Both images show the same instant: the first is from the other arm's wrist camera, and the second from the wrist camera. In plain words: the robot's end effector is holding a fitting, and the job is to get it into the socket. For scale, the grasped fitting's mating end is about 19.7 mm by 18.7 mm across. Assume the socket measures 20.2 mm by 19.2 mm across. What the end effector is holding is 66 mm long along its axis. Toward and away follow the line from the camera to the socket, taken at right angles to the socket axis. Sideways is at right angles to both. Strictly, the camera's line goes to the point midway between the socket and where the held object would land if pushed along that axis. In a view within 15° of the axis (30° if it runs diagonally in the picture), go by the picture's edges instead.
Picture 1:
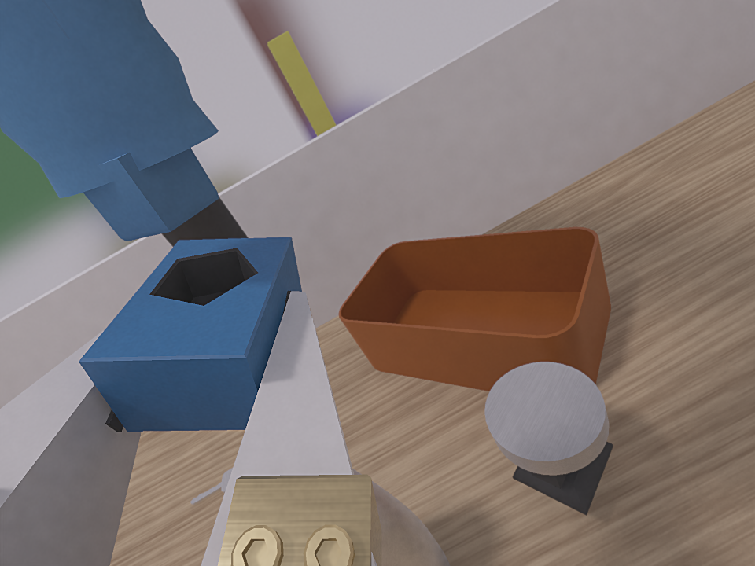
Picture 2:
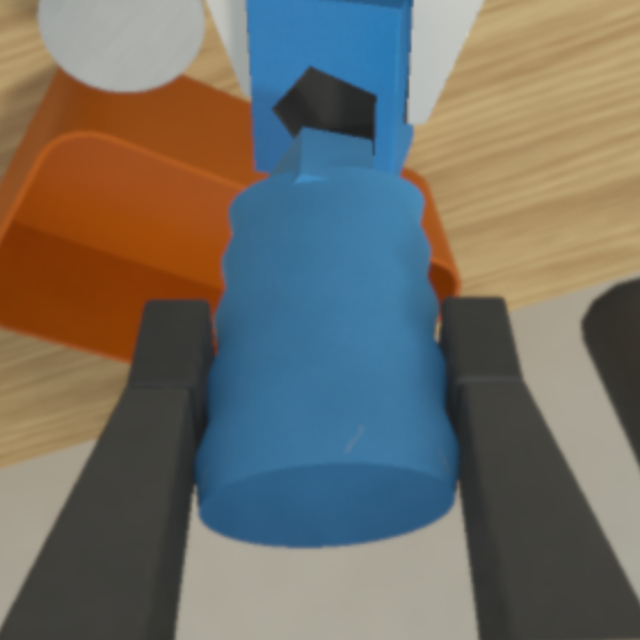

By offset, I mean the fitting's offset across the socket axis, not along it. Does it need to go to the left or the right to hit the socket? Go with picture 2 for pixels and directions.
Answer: left
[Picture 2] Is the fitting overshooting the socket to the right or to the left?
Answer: right
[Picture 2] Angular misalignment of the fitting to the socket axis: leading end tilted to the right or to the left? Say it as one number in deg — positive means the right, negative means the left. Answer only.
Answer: -15
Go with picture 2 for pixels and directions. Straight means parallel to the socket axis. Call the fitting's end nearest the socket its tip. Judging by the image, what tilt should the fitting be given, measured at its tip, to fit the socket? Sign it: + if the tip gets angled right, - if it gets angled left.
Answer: 15°
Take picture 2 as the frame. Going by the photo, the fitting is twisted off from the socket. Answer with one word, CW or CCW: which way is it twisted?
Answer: CCW
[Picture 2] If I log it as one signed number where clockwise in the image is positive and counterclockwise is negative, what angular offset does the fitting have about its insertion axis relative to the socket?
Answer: -5°
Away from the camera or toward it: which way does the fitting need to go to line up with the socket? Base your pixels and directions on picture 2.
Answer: toward
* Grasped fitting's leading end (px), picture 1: x=174, y=215
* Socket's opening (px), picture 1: x=206, y=274
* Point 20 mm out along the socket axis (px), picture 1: x=173, y=184
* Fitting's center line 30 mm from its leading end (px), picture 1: x=59, y=50
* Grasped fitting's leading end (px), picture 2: x=326, y=170
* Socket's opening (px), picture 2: x=328, y=118
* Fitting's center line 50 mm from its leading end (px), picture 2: x=326, y=398
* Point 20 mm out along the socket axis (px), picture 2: x=295, y=180
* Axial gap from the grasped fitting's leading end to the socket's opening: 12.9 mm
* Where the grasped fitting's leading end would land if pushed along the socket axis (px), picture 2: x=345, y=130
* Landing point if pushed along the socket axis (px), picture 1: x=194, y=268
